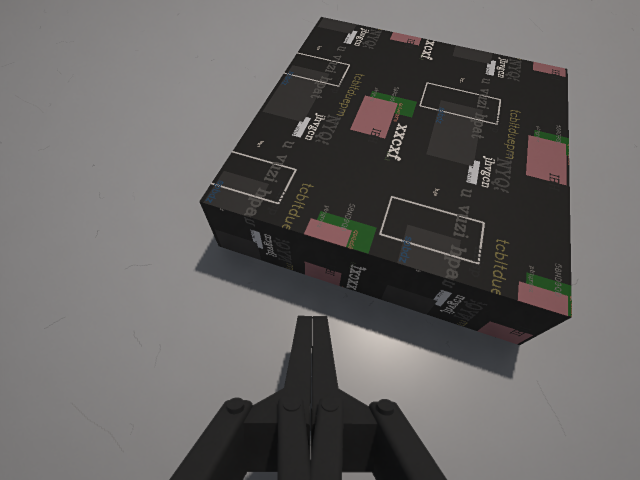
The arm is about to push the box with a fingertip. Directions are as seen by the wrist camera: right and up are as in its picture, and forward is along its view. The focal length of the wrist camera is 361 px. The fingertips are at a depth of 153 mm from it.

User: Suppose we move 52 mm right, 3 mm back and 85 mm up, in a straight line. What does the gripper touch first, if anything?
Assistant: The box

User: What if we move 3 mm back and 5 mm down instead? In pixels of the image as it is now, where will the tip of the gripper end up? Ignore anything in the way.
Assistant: (312, 348)

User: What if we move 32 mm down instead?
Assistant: (312, 409)
